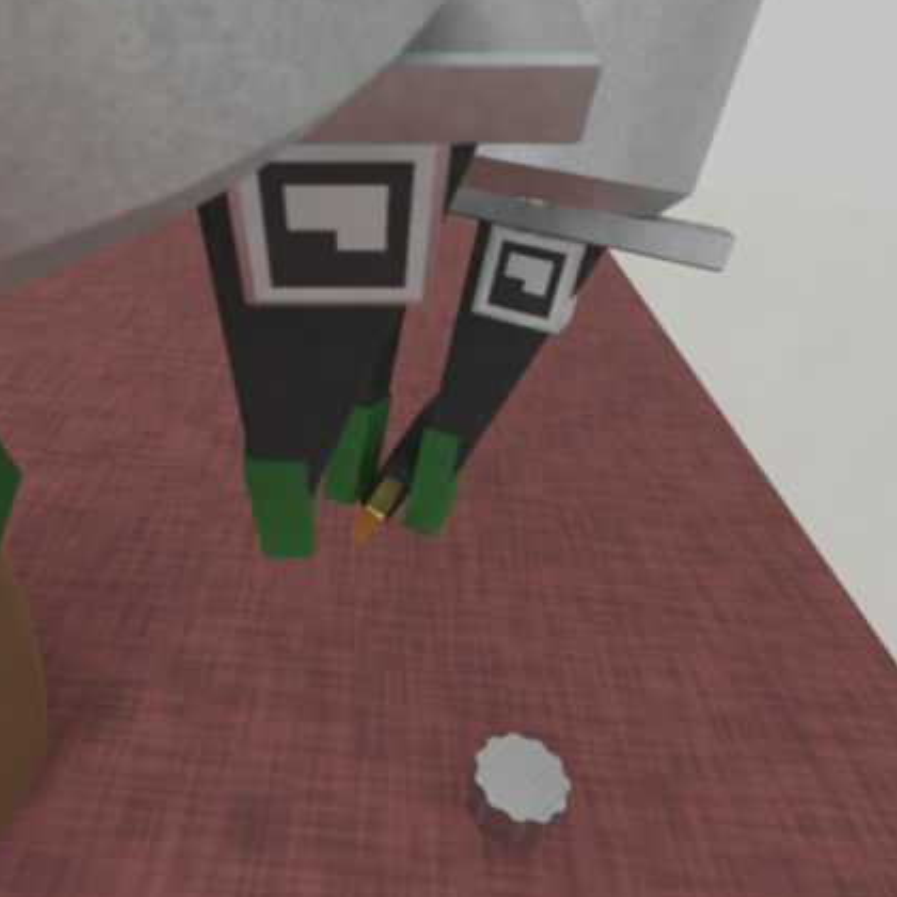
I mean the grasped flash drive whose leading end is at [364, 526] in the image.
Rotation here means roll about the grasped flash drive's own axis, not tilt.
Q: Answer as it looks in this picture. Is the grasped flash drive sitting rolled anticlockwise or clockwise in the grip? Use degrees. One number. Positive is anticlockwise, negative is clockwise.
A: -21
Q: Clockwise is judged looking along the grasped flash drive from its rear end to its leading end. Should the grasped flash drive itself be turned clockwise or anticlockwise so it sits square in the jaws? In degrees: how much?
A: clockwise, 21°
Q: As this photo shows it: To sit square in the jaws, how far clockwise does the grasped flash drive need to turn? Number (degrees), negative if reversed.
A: -21
